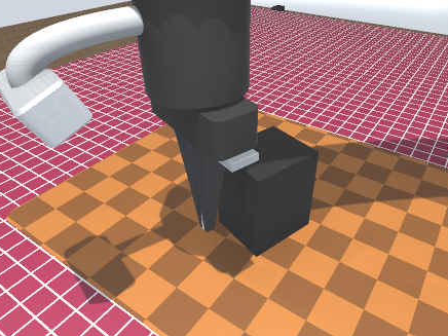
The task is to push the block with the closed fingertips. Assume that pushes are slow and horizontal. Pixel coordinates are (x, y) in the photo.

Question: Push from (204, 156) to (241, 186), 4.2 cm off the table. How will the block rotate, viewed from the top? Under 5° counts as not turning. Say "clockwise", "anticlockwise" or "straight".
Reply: anticlockwise
